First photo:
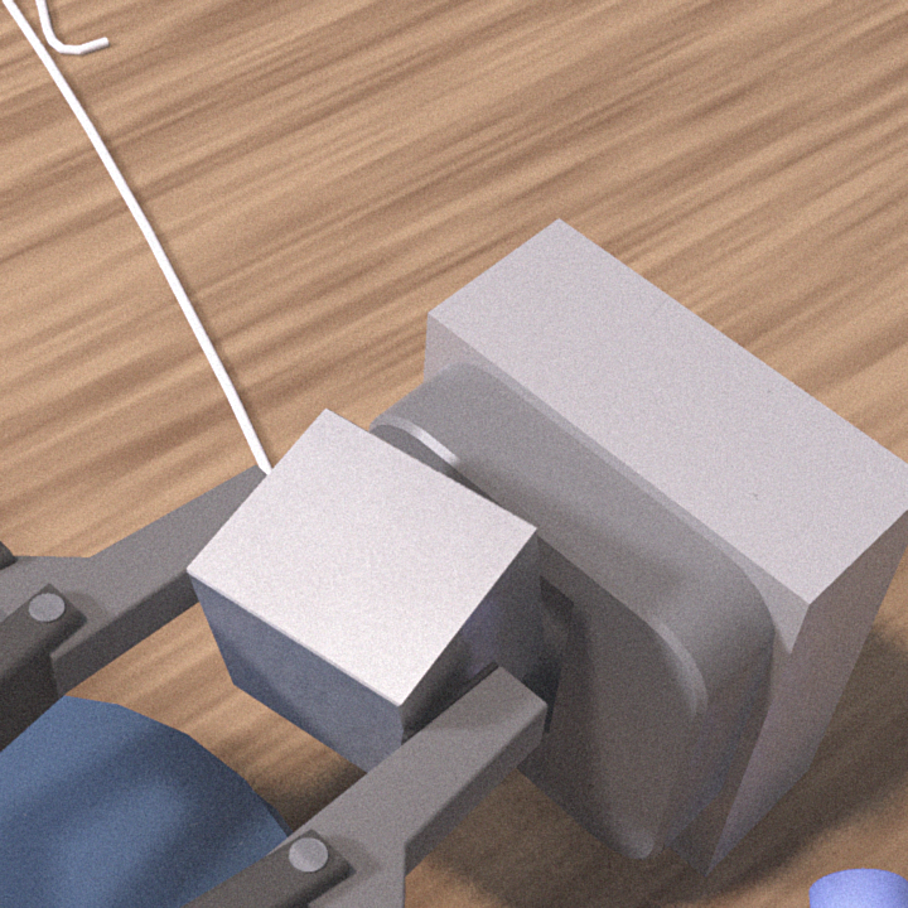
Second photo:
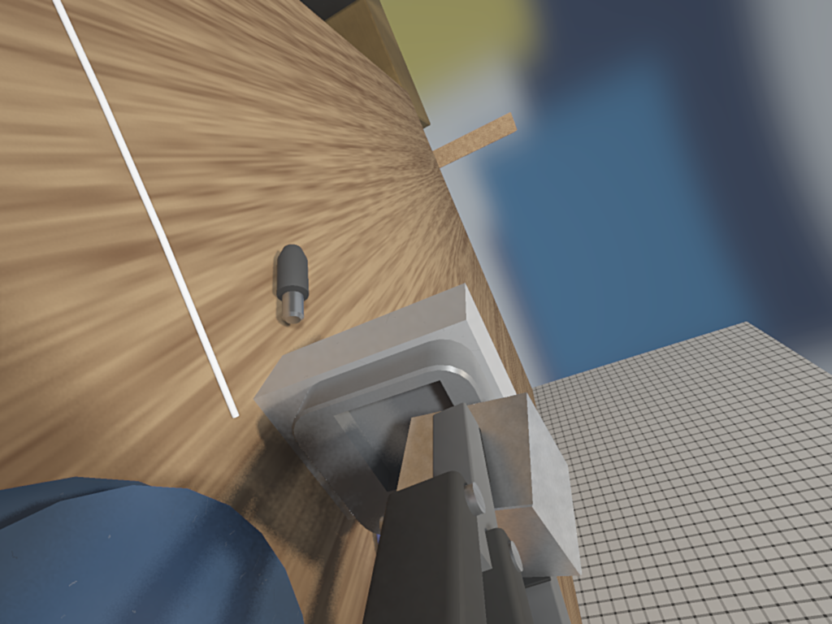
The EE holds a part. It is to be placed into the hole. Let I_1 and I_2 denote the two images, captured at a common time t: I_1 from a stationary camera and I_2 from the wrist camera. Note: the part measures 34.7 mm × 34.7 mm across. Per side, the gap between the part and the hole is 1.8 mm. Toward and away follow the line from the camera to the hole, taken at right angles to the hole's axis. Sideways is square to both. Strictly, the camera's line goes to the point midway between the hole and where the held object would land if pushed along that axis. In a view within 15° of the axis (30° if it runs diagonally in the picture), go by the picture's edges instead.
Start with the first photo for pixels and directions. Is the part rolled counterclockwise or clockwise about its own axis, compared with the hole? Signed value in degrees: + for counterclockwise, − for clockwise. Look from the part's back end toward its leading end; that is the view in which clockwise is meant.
2
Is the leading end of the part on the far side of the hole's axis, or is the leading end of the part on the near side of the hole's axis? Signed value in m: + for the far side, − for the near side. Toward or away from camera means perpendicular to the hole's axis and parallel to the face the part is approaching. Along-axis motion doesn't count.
-0.025
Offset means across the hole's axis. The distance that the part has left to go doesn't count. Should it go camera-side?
No.
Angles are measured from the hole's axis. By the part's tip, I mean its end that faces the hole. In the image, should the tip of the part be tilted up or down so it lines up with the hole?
down
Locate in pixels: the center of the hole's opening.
(469, 595)
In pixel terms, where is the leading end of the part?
(440, 530)
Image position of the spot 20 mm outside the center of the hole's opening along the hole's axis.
(377, 672)
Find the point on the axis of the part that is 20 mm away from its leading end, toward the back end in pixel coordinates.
(354, 636)
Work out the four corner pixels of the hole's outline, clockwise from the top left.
(386, 449), (574, 602), (548, 734), (380, 589)
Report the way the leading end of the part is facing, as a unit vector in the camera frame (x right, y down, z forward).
[0.58, -0.71, 0.40]
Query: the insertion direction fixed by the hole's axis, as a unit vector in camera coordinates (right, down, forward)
[0.70, -0.54, 0.47]
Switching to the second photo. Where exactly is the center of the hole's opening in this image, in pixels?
(411, 441)
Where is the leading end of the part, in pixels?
(490, 440)
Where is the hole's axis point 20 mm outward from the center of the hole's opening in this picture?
(404, 491)
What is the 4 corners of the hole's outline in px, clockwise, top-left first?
(333, 415), (440, 380), (486, 465), (387, 492)
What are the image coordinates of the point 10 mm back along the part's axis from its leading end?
(489, 471)
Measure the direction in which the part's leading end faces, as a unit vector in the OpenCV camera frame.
[0.16, -0.63, 0.76]
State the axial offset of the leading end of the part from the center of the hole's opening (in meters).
0.009
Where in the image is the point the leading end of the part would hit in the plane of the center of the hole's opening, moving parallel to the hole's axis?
(488, 419)
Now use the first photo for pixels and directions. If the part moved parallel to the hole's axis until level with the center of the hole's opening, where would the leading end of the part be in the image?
(484, 494)
